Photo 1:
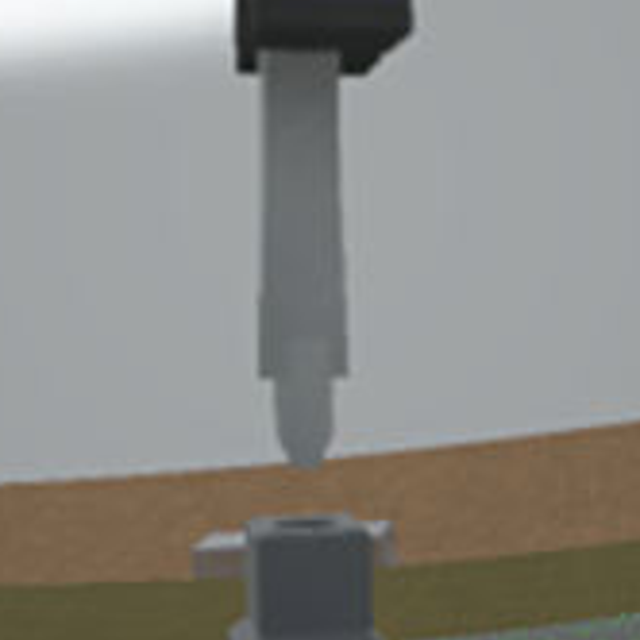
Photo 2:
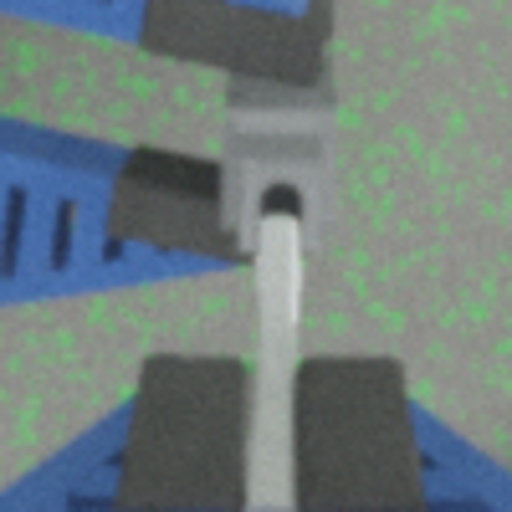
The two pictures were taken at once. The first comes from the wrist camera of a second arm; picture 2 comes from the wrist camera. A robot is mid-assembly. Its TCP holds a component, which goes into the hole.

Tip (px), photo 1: (305, 466)
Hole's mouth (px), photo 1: (305, 523)
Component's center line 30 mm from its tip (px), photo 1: (299, 83)
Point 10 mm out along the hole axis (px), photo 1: (303, 396)
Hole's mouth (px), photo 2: (280, 209)
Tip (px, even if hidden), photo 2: (279, 229)
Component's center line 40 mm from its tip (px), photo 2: (272, 474)
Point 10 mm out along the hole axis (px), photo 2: (281, 253)
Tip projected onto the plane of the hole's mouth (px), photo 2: (279, 209)
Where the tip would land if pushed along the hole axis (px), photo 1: (306, 523)
